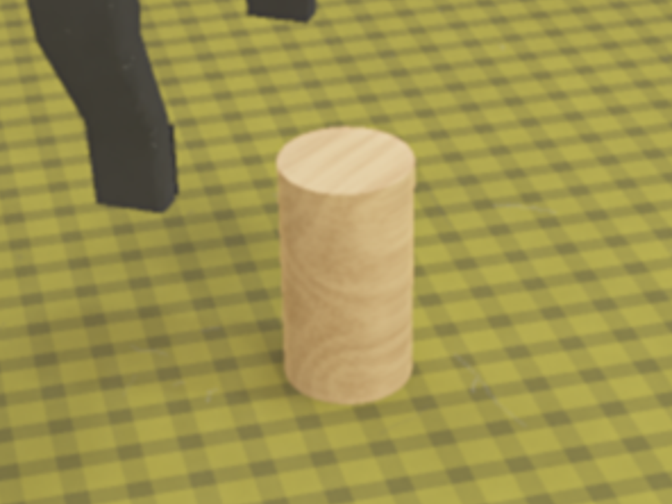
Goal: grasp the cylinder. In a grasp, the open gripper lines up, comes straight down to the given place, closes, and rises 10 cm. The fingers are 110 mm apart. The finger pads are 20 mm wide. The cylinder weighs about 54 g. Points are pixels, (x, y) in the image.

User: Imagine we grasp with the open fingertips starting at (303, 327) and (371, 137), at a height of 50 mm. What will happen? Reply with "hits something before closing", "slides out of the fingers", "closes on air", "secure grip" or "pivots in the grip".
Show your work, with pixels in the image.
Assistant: Way in: clear.
The fingers overlap it by 23 mm from their tips.
Width at the pads: 38 mm
Once gripped, the pads press on it head-on.
Weight: about 54 g
Center of mass: (347, 267), 2 mm horizontally from the middle of where it's gripped
The pads can hold that.
Answer: secure grip
